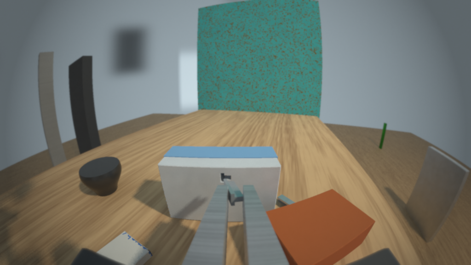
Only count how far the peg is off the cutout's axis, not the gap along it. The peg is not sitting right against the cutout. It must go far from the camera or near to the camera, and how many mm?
Far from the camera, by 1.8 mm.
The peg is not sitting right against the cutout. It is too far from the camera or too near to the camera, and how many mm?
Too near to the camera, by 1.8 mm.
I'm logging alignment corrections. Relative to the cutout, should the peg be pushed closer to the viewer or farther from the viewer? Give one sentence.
It should be pushed farther from the viewer.
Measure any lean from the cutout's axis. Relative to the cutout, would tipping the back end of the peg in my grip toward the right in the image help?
No
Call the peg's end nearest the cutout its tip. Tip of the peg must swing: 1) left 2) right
2
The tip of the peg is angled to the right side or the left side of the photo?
It is angled to the left side.
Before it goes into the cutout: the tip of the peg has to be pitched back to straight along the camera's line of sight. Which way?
Toward the lens
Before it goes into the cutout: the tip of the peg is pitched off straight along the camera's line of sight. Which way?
Away from the lens
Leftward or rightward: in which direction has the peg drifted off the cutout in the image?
Rightward
